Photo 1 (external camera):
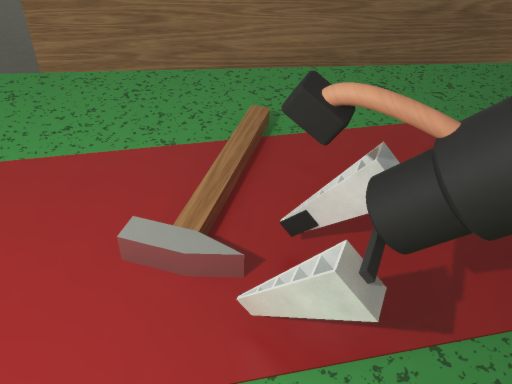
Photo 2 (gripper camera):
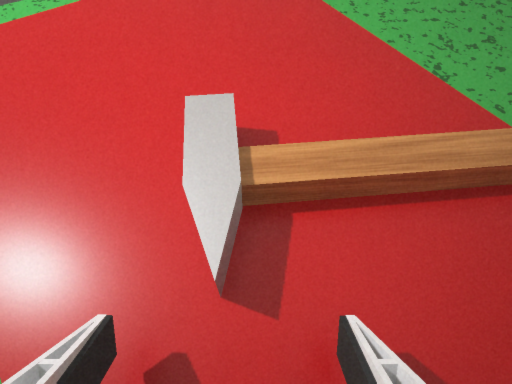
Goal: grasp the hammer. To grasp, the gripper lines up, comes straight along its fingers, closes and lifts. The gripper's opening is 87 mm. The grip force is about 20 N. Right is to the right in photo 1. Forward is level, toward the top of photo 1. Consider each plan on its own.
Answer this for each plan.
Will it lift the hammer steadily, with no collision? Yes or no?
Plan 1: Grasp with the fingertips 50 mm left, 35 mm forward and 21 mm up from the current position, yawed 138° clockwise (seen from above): No
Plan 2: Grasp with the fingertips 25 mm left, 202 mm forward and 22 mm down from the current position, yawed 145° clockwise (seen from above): No
